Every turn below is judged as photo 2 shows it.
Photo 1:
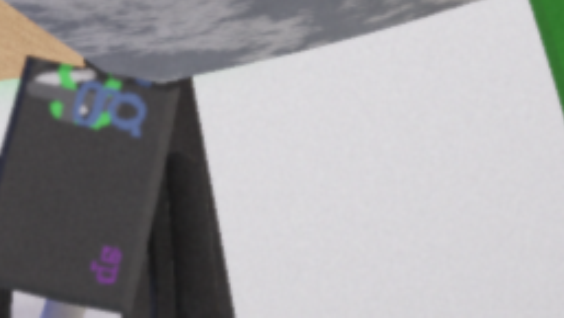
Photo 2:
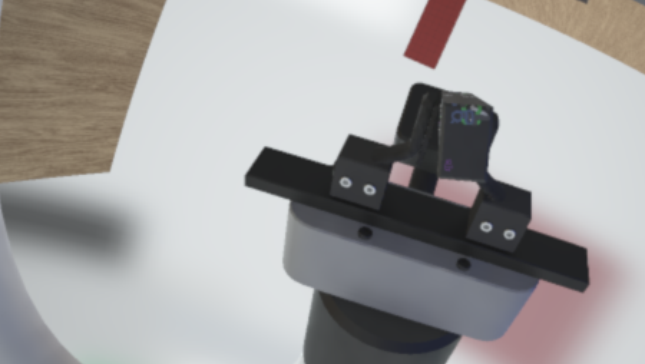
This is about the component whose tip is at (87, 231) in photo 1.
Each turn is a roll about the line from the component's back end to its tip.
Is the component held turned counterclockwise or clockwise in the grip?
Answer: counterclockwise
